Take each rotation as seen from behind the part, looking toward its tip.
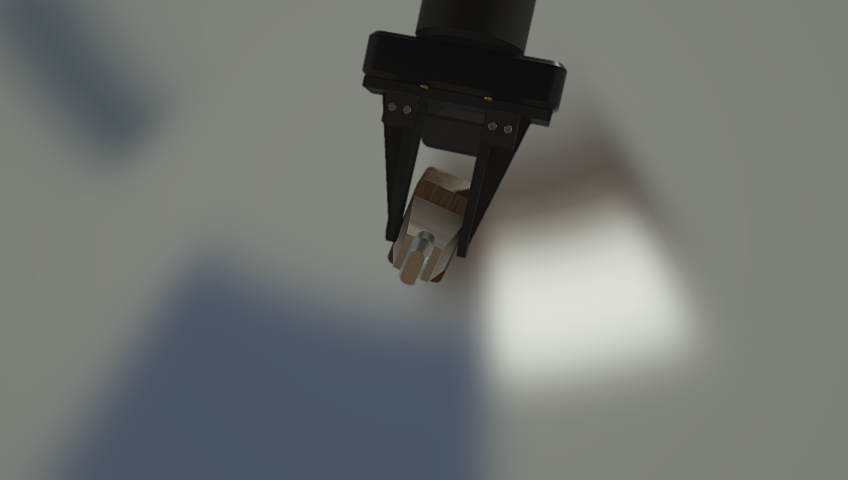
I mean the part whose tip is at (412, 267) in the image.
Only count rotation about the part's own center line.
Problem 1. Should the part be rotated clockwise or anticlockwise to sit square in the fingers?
Clockwise
